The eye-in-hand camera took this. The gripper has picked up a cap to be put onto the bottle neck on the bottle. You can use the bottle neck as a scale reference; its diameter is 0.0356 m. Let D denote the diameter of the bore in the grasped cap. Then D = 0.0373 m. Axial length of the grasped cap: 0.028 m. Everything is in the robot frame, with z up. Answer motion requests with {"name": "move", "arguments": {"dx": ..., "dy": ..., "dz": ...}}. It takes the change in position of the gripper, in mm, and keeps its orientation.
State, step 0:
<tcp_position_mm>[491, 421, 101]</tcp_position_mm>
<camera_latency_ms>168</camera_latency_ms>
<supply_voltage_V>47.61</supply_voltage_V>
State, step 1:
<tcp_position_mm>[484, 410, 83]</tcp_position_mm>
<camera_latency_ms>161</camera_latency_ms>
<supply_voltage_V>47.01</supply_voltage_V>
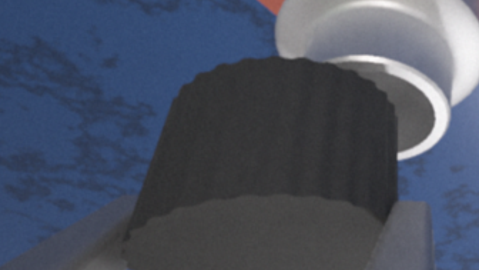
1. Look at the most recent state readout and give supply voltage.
47.01 V
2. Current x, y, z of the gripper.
[484, 410, 83]
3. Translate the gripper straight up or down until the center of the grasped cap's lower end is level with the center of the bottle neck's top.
{"name": "move", "arguments": {"dx": 0, "dy": 0, "dz": -5}}
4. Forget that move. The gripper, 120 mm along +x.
{"name": "move", "arguments": {"dx": 120, "dy": 0, "dz": 0}}
